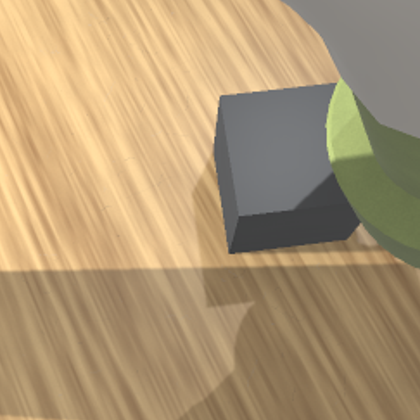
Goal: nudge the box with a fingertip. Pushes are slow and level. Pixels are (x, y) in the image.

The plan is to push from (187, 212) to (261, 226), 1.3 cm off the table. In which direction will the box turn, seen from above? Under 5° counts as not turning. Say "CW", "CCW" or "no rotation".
CCW
